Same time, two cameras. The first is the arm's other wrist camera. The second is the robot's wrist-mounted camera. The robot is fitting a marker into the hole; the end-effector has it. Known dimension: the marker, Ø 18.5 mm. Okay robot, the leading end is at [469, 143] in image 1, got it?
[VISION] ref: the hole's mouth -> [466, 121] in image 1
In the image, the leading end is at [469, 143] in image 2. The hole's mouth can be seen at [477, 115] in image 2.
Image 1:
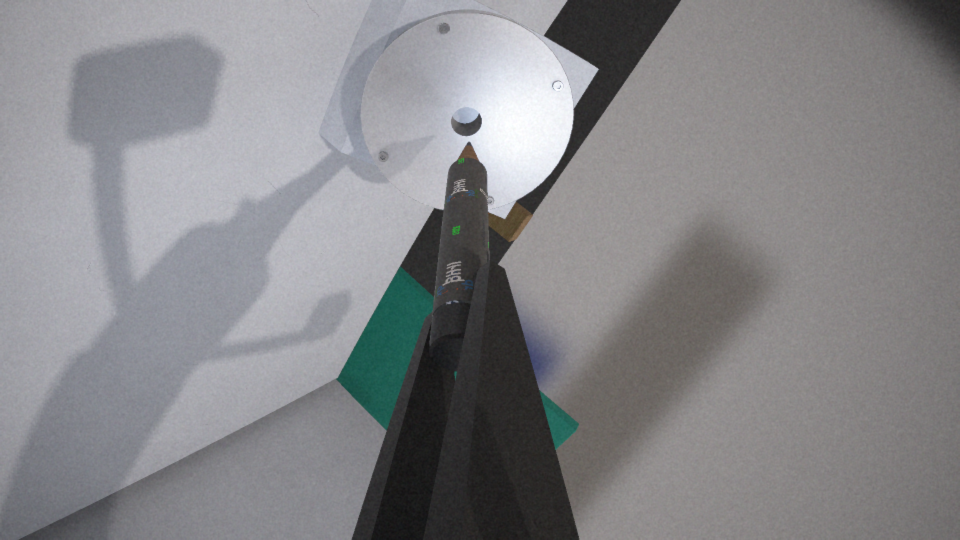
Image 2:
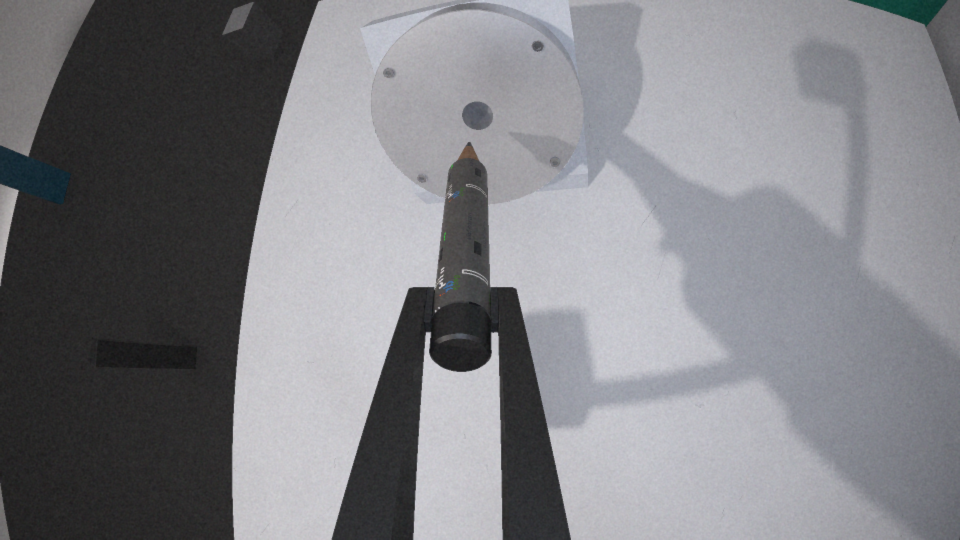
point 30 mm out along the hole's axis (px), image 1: [468, 138]
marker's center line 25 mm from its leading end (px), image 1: [468, 165]
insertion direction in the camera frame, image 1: [-0.07, -0.60, 0.80]
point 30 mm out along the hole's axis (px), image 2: [471, 136]
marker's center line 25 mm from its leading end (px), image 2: [468, 165]
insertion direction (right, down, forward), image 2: [0.11, -0.67, 0.73]
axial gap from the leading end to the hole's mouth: 38.0 mm
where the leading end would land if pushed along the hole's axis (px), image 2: [477, 116]
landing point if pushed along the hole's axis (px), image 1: [466, 121]

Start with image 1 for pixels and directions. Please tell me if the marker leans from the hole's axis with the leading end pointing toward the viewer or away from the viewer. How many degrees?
toward, 5°

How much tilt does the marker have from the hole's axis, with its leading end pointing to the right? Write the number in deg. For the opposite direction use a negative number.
4
